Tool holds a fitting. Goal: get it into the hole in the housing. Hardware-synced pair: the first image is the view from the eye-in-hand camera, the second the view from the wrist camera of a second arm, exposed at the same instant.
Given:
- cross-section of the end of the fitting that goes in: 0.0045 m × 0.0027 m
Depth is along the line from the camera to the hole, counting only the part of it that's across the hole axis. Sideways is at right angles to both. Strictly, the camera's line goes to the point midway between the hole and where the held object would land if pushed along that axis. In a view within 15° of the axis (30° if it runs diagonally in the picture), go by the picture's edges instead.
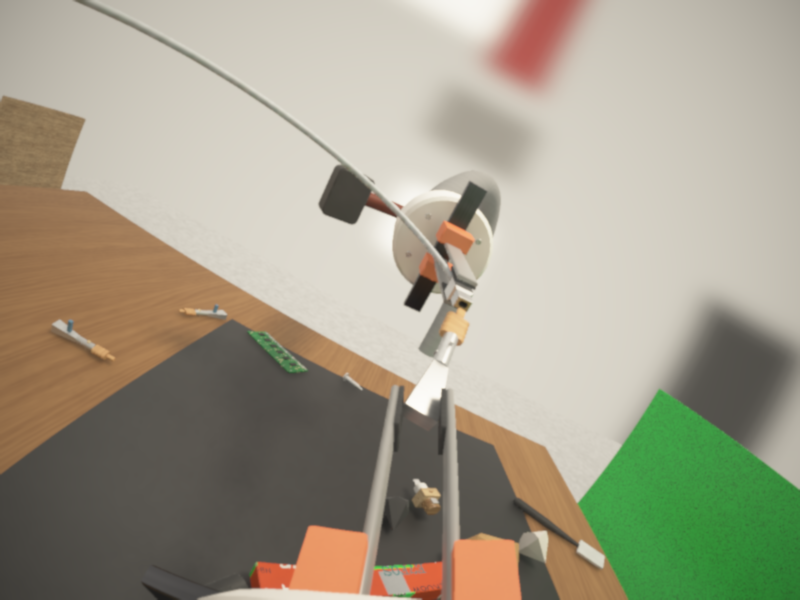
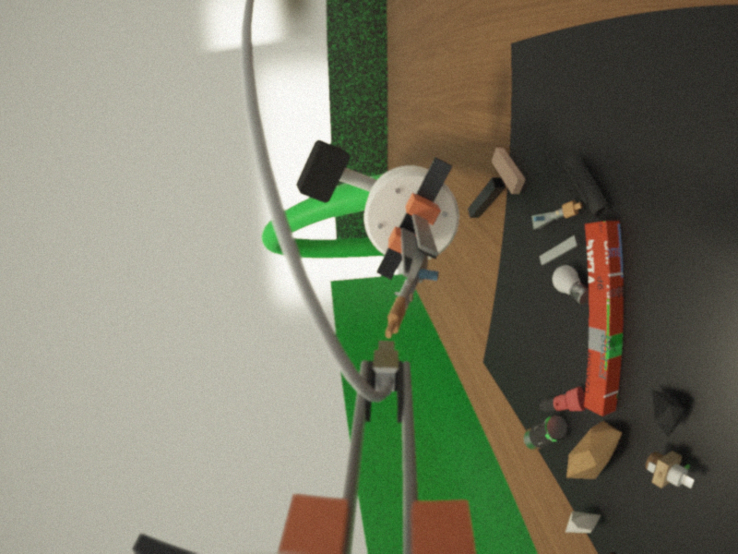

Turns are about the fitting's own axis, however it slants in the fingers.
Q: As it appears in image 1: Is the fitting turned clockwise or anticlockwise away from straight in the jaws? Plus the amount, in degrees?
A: 25.3° clockwise
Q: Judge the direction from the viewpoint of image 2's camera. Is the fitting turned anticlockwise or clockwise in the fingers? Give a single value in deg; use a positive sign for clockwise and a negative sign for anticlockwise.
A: -25.3
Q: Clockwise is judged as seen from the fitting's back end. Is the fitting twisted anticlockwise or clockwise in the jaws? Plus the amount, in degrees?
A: 25.3° clockwise
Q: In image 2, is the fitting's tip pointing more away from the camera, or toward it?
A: toward
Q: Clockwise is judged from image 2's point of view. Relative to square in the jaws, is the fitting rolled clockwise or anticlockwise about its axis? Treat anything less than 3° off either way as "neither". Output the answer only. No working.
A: anticlockwise
